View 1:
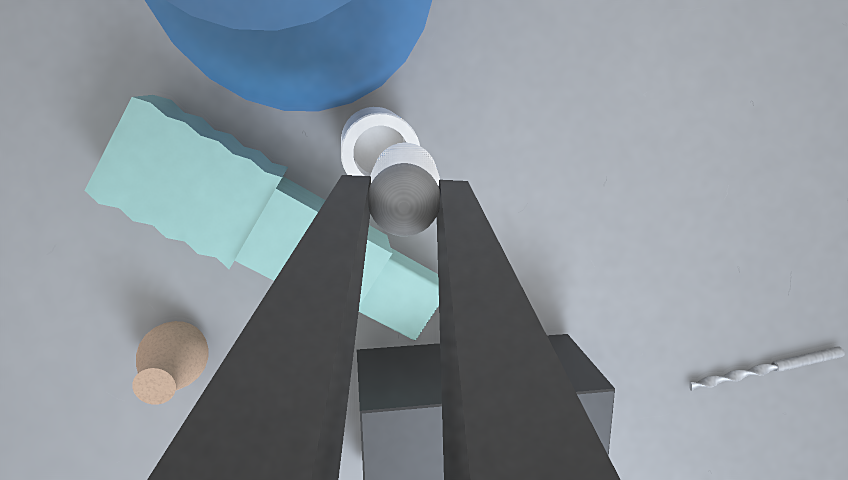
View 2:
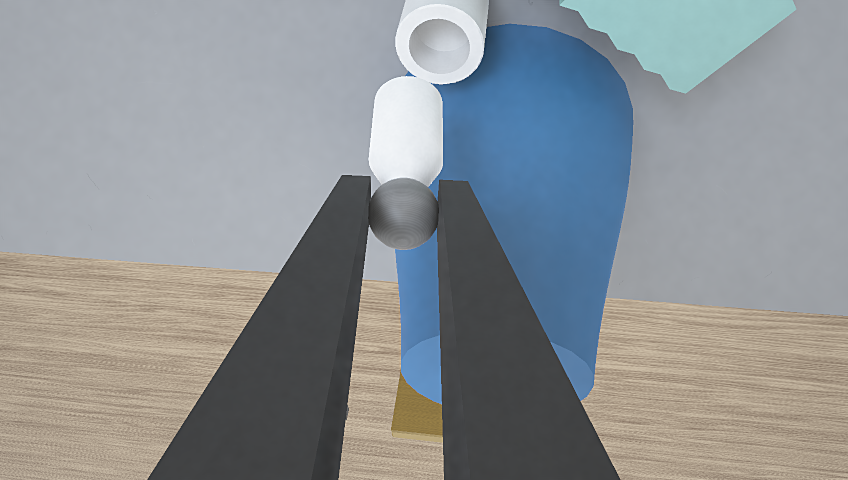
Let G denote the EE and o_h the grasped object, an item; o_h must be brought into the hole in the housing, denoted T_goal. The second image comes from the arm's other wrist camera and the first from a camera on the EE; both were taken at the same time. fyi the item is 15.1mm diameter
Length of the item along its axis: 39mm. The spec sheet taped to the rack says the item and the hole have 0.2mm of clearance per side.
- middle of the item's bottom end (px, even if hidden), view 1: (405, 174)
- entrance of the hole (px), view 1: (381, 153)
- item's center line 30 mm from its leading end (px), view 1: (404, 197)
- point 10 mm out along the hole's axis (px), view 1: (383, 158)
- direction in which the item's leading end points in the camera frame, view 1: [-0.02, -0.27, 0.96]
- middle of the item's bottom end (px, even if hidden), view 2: (408, 103)
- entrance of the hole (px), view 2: (439, 47)
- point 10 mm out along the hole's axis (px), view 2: (434, 70)
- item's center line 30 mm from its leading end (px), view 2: (403, 205)
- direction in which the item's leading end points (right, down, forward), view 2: [0.01, -0.80, 0.60]
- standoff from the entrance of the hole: 25 mm
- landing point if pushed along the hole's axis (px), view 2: (422, 40)
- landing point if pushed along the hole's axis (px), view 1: (395, 159)

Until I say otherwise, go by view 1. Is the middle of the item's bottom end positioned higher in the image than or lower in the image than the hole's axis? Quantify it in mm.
lower, 2 mm

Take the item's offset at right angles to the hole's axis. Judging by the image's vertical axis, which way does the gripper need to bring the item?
Up

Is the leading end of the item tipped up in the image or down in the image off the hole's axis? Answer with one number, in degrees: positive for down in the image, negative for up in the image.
1

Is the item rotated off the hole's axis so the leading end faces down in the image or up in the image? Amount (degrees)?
down, 1 degree

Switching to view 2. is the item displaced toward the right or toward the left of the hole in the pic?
toward the left

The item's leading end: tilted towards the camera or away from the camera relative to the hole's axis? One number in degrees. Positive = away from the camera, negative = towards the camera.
0

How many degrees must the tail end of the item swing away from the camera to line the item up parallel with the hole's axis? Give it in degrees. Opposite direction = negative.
0
